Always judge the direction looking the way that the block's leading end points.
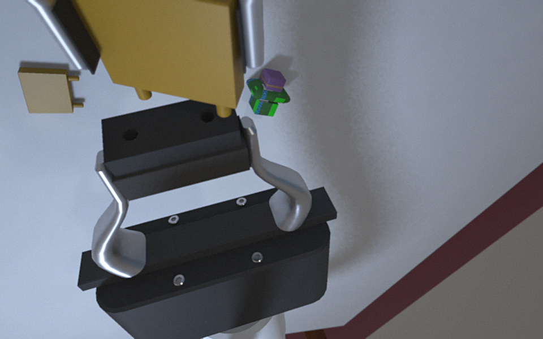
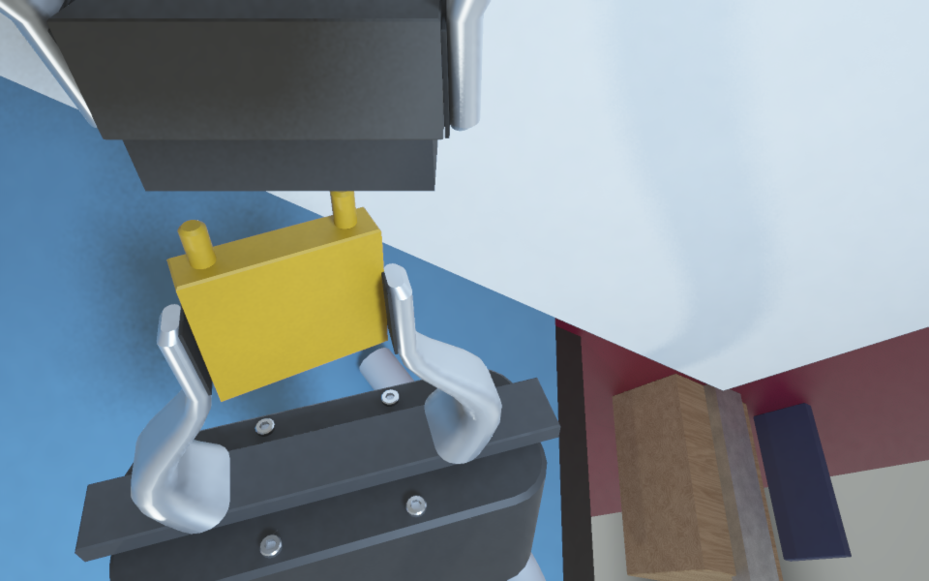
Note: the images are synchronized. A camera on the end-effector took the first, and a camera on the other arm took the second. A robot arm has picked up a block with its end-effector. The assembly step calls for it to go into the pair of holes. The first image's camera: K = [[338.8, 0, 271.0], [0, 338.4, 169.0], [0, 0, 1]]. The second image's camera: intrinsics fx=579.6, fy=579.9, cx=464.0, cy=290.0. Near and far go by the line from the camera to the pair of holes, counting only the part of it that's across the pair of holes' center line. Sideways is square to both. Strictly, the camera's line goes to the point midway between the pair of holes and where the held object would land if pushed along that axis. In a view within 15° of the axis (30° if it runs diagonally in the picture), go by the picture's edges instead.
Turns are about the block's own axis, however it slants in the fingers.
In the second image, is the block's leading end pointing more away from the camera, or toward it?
toward
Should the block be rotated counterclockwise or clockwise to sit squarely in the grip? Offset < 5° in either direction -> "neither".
counterclockwise
